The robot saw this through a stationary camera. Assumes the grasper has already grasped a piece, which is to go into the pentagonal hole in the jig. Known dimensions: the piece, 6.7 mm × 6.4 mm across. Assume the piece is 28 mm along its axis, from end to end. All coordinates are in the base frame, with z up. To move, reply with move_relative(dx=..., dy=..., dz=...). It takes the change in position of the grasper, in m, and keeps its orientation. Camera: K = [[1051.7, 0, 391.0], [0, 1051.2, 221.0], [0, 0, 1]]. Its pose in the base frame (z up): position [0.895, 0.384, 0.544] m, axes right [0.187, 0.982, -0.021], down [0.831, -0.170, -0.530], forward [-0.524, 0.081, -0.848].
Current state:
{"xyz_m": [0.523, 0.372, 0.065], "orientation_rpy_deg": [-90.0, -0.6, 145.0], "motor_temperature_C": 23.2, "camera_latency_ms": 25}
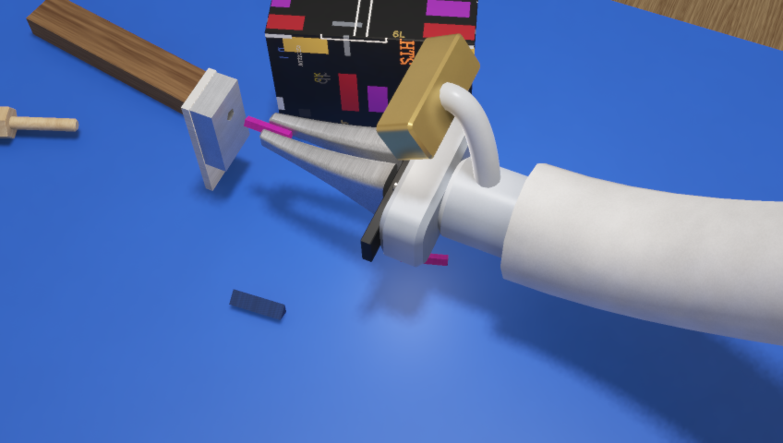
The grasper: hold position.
move_relative(dx=0.000, dy=0.000, dz=0.000)
